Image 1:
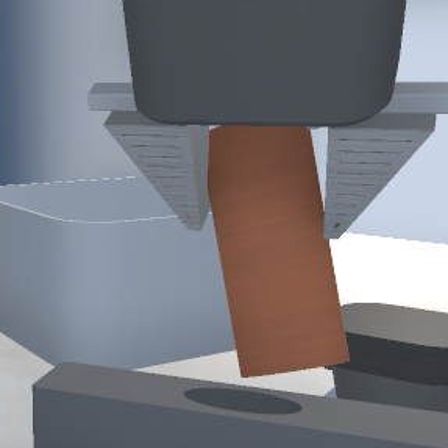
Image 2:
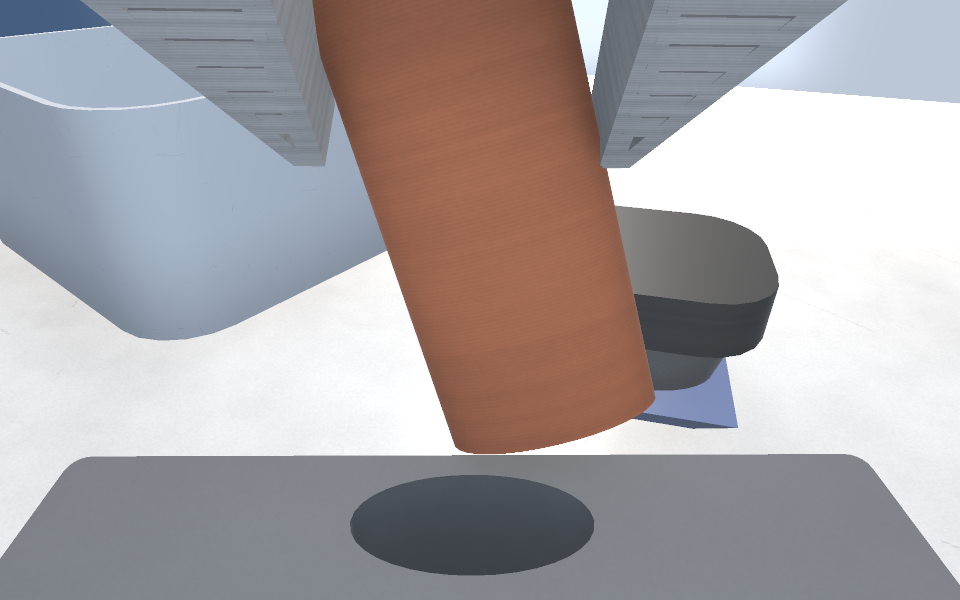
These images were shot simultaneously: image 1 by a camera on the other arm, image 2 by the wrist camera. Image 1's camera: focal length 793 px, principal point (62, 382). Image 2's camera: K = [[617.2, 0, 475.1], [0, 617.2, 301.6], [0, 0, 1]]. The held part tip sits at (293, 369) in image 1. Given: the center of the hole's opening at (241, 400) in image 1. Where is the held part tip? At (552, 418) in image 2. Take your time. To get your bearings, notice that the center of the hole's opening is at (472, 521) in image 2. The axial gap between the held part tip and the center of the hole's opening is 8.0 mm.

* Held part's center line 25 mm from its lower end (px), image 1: (281, 297)
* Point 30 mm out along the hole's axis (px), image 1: (248, 314)
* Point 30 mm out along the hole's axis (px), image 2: (474, 375)
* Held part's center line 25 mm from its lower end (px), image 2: (516, 290)
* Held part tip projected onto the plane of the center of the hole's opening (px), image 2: (549, 451)
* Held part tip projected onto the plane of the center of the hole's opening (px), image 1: (291, 391)
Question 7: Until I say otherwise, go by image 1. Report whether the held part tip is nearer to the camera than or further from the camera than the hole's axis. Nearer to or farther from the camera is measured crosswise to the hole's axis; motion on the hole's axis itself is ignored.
Further
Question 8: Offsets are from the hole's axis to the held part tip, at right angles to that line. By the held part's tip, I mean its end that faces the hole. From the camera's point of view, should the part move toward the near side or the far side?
Toward the near side.
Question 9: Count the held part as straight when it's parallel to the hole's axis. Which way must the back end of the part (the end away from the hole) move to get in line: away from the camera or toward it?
Toward it
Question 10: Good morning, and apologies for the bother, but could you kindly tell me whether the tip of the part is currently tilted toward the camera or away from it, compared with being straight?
Toward
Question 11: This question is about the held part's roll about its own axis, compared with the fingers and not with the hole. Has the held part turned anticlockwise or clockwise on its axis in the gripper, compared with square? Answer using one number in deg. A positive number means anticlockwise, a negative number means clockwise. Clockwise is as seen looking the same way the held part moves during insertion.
-2
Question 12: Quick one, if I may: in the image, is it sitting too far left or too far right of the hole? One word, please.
right
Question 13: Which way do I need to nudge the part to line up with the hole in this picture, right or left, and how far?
Left, 16.2 mm
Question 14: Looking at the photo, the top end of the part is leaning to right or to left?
left
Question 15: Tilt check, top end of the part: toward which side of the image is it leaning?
Left
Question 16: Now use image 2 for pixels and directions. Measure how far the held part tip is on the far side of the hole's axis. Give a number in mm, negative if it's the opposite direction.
17.0
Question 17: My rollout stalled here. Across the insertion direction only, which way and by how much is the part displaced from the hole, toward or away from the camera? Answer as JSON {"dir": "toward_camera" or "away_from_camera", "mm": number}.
{"dir": "away_from_camera", "mm": 17.0}
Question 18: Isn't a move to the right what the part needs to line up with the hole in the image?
No
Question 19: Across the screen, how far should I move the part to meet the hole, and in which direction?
12.4 mm to the left
